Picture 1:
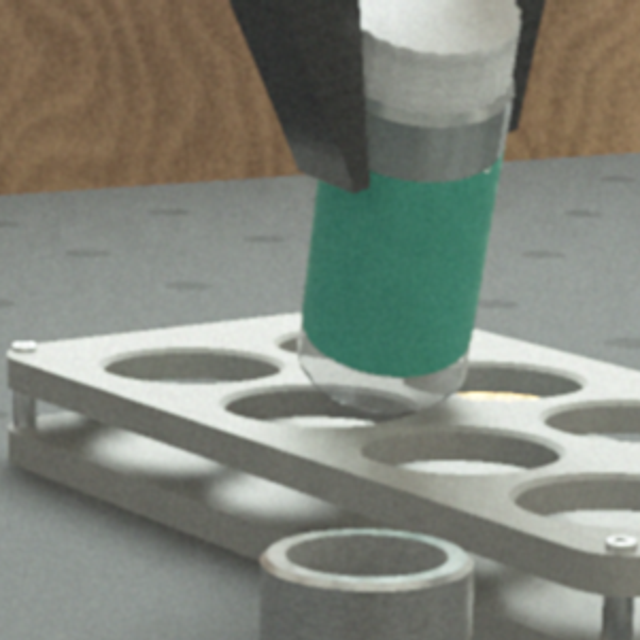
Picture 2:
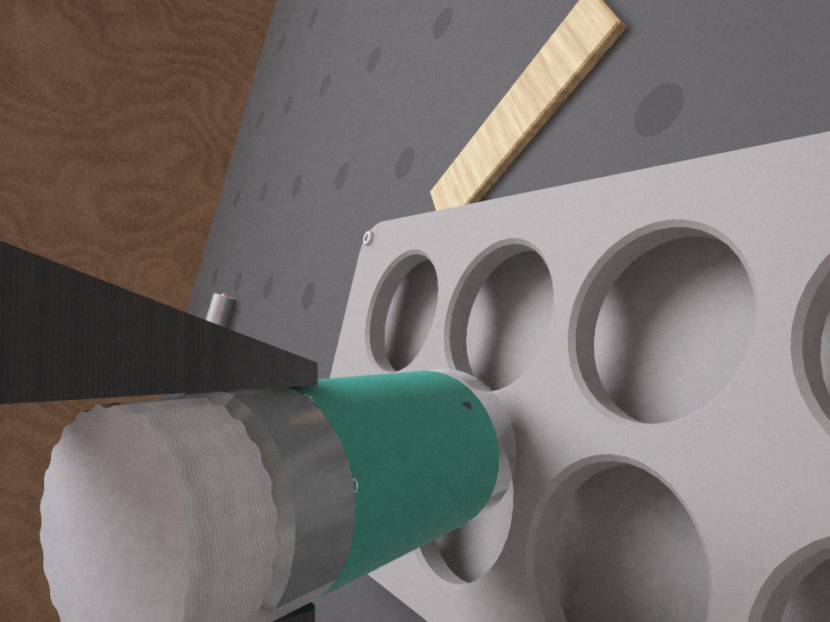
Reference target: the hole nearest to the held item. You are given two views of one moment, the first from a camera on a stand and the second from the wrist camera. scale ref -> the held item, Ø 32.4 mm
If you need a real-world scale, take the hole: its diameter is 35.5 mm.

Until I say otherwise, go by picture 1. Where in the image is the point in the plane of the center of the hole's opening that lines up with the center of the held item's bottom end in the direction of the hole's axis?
[380, 399]
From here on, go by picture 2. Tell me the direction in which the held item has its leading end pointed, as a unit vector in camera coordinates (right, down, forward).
[0.56, 0.03, 0.83]
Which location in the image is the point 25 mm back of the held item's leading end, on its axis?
[383, 461]
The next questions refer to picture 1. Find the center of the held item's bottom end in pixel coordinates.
[380, 367]
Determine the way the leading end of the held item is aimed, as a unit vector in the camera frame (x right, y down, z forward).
[-0.10, 0.76, 0.64]
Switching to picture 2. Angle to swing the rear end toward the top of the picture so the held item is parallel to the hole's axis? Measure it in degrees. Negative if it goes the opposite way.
14
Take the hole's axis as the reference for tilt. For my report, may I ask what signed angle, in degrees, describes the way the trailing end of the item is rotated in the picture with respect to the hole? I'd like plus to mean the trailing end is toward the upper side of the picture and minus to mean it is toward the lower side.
-14°
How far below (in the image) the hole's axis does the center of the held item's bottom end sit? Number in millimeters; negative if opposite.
-11.8
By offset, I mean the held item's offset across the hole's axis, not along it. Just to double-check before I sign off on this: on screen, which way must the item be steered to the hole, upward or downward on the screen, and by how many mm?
Downward, 11.8 mm
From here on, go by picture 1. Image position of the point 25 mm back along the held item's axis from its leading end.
[396, 259]
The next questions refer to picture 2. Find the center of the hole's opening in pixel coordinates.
[454, 498]
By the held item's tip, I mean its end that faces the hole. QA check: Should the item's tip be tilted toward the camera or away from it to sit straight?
The tip should be tilted 22° toward the camera.
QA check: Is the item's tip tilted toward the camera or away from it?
The tip is tilted 22° away from the camera.
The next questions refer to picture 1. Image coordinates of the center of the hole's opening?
[318, 404]
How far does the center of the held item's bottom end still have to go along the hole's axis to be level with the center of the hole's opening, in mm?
6.3 mm
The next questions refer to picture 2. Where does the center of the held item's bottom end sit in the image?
[452, 442]
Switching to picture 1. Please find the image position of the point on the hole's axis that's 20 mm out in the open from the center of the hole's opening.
[320, 299]
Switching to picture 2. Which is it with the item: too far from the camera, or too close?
Too close to the camera, 4.8 mm.
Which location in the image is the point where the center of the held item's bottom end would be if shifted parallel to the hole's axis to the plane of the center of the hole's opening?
[474, 446]
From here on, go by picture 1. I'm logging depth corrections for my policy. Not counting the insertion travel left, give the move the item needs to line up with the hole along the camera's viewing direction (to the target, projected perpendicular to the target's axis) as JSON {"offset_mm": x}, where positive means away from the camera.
{"offset_mm": -5.1}
